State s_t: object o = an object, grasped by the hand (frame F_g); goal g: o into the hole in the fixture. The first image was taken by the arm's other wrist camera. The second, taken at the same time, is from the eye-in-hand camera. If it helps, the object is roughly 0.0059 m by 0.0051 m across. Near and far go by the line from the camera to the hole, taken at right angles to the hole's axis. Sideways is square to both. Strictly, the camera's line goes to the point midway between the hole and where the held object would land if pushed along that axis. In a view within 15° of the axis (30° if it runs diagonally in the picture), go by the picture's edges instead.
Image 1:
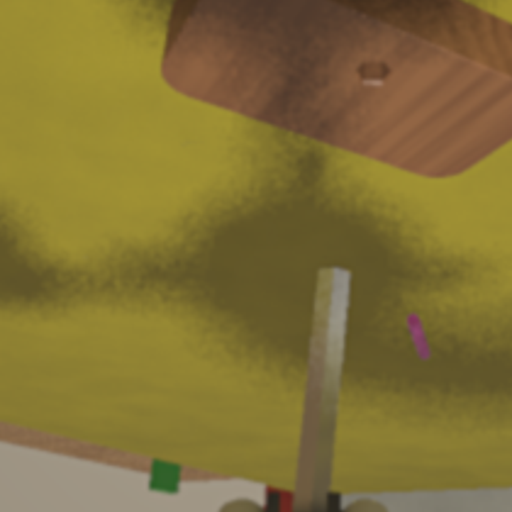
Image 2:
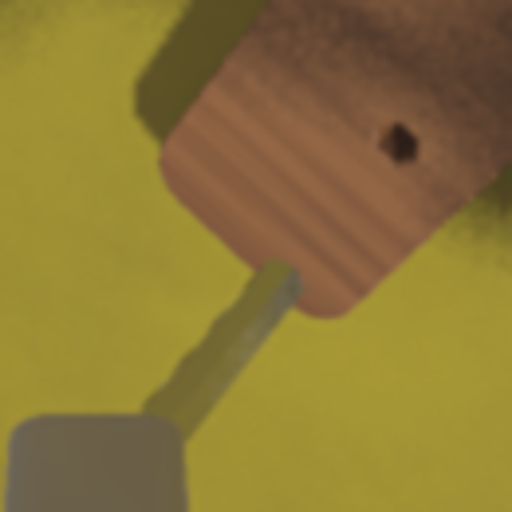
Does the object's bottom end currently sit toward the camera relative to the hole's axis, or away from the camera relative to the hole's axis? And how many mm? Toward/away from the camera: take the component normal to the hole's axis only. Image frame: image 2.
6.8 mm toward
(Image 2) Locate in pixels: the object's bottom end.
[282, 278]
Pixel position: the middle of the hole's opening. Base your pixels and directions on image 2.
[395, 144]
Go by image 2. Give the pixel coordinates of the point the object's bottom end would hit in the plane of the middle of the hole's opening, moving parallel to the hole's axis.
[420, 113]
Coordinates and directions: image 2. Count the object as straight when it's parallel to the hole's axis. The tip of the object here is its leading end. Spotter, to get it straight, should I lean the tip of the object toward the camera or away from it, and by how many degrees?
Toward the camera, 3.7°
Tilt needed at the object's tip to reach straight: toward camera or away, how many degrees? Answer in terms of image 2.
Toward, 3.7°
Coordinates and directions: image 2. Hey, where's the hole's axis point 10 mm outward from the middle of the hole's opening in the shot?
[368, 176]
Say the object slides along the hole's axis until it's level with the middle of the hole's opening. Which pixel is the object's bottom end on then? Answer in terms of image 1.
[342, 63]
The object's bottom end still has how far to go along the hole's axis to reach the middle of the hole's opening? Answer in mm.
44.0 mm
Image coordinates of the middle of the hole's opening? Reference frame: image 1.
[373, 73]
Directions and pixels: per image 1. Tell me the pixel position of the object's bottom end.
[334, 273]
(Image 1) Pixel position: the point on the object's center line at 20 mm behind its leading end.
[322, 389]
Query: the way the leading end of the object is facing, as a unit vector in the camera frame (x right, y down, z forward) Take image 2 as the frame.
[0.52, -0.33, 0.79]
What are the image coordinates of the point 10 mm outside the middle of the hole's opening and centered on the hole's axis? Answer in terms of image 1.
[372, 115]
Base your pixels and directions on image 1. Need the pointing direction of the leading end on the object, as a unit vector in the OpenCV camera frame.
[0.11, -0.87, 0.47]
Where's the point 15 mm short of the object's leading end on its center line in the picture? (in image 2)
[224, 350]
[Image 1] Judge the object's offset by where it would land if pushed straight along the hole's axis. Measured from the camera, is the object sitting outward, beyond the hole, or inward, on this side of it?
Inward
